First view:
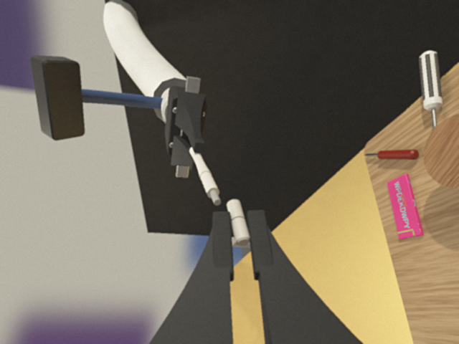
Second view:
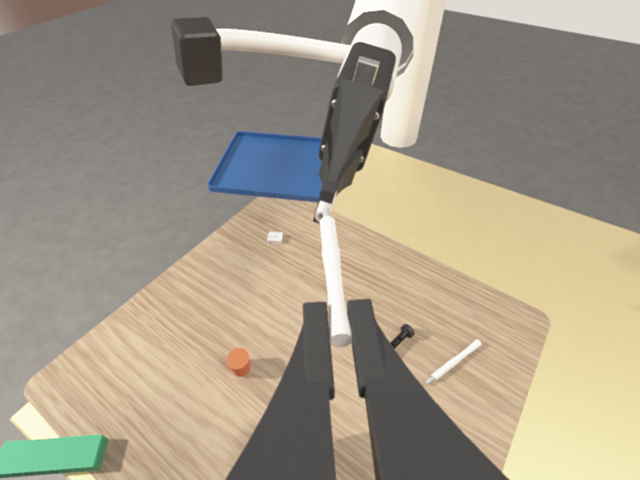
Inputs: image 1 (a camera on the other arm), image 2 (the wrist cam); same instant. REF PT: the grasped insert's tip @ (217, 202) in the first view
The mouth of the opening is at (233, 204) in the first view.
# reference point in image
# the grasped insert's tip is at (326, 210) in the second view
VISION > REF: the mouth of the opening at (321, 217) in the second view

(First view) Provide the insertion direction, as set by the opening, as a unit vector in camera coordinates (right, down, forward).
[0.18, 0.65, -0.74]
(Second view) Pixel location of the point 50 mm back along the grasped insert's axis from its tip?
(334, 284)
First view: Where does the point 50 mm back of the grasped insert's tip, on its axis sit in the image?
(200, 164)
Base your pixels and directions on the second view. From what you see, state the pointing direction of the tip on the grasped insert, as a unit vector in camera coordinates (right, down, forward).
[-0.05, -0.62, 0.78]
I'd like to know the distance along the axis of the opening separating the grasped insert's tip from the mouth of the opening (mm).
4 mm
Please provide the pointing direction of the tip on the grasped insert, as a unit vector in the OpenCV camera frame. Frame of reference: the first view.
[0.27, 0.43, -0.86]
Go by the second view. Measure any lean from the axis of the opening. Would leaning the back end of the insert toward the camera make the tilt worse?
Yes
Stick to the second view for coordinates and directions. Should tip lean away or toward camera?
toward
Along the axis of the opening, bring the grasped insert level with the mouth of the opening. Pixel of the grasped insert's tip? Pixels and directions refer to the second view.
(327, 205)
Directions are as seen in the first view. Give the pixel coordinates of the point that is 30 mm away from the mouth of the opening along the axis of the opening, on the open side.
(224, 167)
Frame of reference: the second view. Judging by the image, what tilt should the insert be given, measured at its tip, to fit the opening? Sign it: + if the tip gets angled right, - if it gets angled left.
13.7°
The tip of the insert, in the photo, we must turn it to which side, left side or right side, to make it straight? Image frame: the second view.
right
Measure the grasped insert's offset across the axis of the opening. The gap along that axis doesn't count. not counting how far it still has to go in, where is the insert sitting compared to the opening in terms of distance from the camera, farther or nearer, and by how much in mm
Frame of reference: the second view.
nearer, 8 mm
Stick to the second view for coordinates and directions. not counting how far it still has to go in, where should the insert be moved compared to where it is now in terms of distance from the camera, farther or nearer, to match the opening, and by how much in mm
farther, 8 mm
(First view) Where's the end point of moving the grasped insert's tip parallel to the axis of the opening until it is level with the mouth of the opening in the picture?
(218, 207)
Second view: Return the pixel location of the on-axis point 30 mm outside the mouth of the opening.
(308, 257)
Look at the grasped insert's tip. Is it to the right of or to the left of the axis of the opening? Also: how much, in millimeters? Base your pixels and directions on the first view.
left, 8 mm
